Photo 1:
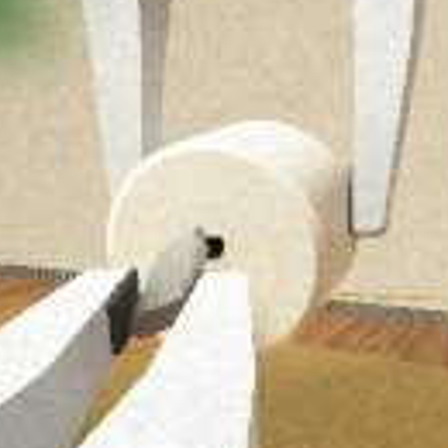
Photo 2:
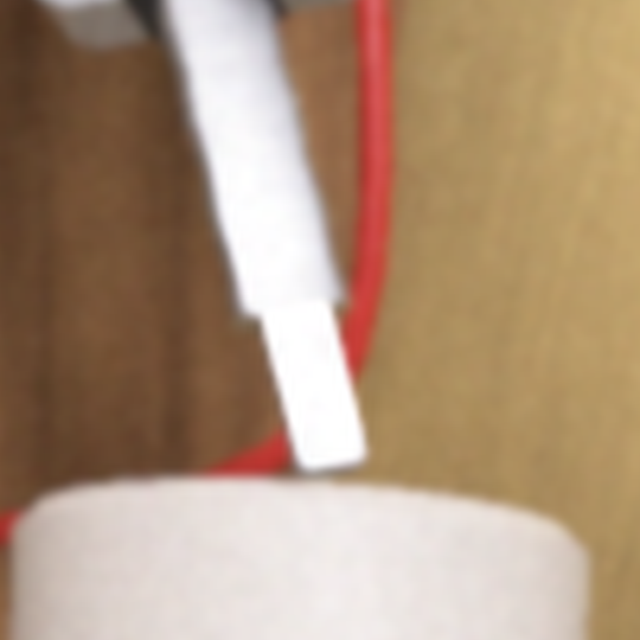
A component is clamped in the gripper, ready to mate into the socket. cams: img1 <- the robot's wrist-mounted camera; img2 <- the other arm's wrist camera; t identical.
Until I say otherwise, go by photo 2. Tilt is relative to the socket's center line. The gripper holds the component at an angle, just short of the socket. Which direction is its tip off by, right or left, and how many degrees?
Right, 15 degrees

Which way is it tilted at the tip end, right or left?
right

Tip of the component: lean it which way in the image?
Left

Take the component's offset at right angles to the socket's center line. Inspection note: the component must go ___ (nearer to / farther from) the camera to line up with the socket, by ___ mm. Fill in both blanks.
Farther from, 3.7 mm

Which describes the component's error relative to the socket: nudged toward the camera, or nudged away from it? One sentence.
It's nudged toward the camera.

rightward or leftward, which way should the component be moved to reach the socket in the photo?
leftward

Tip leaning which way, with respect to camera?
Toward the camera.

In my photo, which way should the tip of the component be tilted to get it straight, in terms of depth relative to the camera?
Away from the camera
